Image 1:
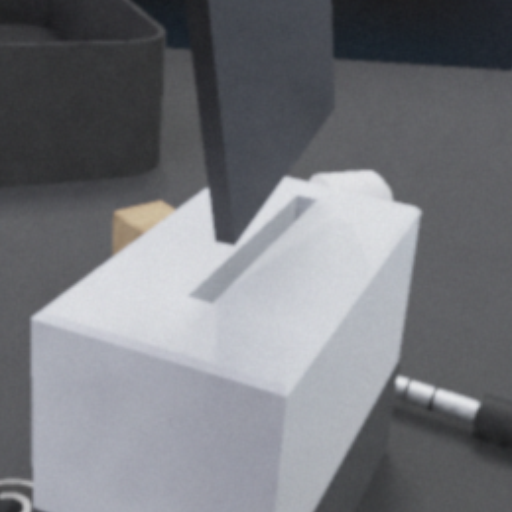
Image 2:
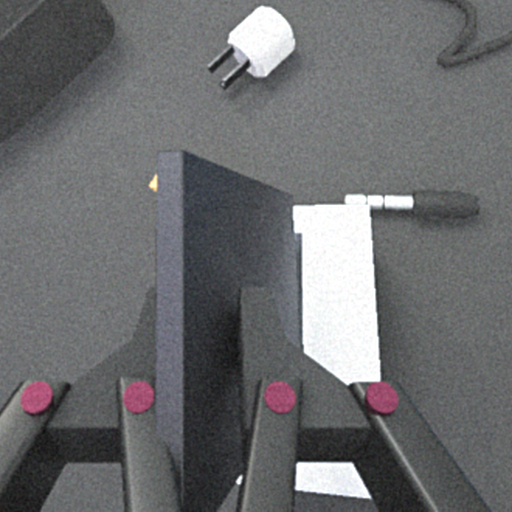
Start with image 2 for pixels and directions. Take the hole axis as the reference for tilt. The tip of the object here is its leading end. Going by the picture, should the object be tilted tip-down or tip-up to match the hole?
tip-down
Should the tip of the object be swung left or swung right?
It should be swung left.
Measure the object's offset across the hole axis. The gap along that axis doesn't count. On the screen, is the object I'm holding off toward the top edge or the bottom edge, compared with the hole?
top
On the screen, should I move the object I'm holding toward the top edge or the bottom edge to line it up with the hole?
bottom
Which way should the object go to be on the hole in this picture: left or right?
left
